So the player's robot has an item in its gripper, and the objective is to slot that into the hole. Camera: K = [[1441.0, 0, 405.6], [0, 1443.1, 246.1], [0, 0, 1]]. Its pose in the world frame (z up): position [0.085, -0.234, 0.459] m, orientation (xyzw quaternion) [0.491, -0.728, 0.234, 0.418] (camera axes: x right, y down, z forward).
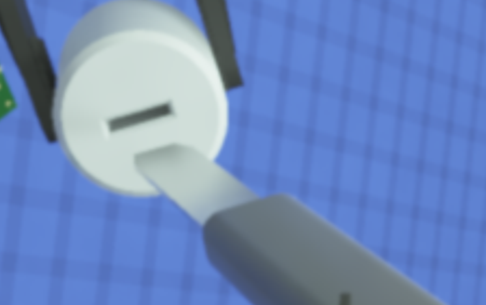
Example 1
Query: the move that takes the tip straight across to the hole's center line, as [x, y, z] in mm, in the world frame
[3.9, 1.5, -1.6]
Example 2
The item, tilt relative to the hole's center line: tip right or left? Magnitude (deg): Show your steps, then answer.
Tip at (154,150)
50 mm back along its center line: (225,208)
If it were straight, that would be at (163,229)
The difference has a component of 63.5 px right
At about 5.58 px/mm, that's 63.5 / 5.58 = 11.4 mm
Its tail end leans asin(11.4 / 50) = 13° that way, so its tip points left
Answer: 13 degrees left
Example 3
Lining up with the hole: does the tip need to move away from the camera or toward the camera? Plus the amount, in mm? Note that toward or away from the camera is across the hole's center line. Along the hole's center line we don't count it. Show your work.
Tip at (154,150), hole at (138,119)
Gap along the axis ≈ 12.8 mm
Pushed straight in, it lands at (152,133)
Its miss has a component of 15.7 px away from the camera
Scale that way ≈ 4.41 px/mm
Offset = 15.7 / 4.41 = 3.6 mm
Answer: 3.6 mm toward
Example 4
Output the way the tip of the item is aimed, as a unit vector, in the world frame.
[-0.01, -0.55, -0.83]
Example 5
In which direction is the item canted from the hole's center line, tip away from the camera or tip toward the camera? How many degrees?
3 degrees away
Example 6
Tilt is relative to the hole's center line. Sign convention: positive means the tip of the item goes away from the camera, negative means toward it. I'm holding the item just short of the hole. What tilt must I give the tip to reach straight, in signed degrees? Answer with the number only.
-3
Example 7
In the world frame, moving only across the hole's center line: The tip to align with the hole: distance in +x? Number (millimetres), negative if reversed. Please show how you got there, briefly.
Move right ≈ -2.7 mm, along [-0.14, -0.68, 0.72]
Move away from the camera ≈ -3.6 mm, along [-0.99, 0.09, -0.10]
x: -2.7 × -0.14 + -3.6 × -0.99 = 3.9 mm
Answer: 3.9
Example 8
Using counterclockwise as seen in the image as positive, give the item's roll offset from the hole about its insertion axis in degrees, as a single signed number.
-5
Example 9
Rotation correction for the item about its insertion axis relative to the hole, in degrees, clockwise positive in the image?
-5
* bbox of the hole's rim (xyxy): [104, 103, 172, 134]
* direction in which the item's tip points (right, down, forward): [-0.41, -0.27, 0.87]
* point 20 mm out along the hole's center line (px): (140,144)
